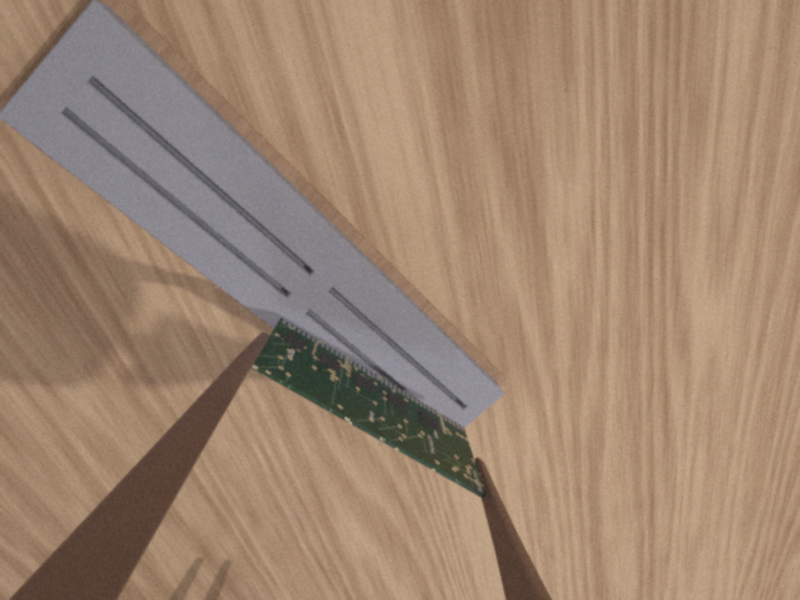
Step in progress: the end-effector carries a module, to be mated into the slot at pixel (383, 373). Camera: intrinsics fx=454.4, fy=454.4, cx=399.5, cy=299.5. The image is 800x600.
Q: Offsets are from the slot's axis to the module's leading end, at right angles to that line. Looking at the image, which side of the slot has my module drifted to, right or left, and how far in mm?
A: Left, 3 mm
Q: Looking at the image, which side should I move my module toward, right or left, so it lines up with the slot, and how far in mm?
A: Right, 3 mm
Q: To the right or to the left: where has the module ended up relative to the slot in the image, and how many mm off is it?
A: To the left, 3 mm
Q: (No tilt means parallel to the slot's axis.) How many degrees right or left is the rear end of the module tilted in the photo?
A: 6.8° left.
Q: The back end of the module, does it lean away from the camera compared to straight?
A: No
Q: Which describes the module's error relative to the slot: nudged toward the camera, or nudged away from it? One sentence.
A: It's nudged toward the camera.
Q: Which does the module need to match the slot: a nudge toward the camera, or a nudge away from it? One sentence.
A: It needs a nudge away from the camera.
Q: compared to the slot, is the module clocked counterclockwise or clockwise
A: counterclockwise
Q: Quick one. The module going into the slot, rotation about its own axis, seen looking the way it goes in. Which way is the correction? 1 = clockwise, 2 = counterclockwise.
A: 1
